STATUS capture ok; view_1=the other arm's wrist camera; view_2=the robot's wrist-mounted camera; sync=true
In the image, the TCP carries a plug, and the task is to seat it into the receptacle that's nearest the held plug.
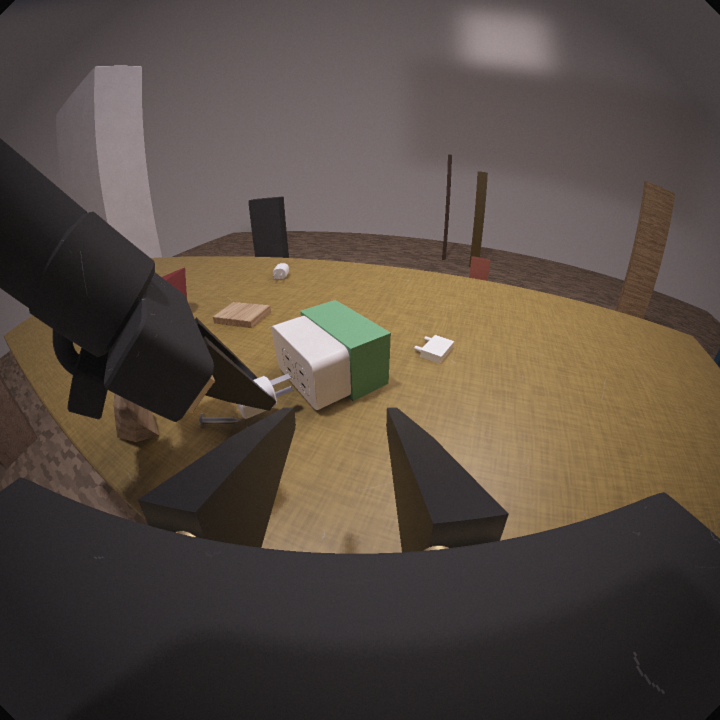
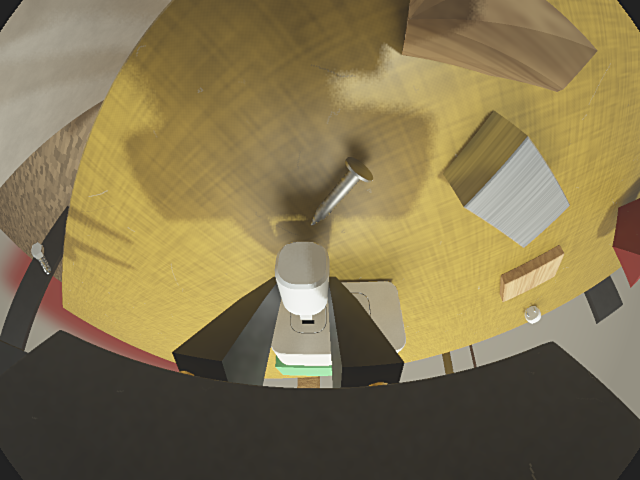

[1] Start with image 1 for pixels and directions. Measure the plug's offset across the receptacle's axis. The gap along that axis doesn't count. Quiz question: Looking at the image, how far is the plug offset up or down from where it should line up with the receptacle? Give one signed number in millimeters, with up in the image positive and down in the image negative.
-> +1.1 mm

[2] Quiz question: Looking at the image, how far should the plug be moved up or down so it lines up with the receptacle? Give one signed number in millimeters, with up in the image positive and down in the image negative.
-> -1.1 mm

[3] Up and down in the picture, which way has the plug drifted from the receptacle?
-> Up

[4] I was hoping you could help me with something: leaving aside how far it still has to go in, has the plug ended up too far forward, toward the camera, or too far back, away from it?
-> forward
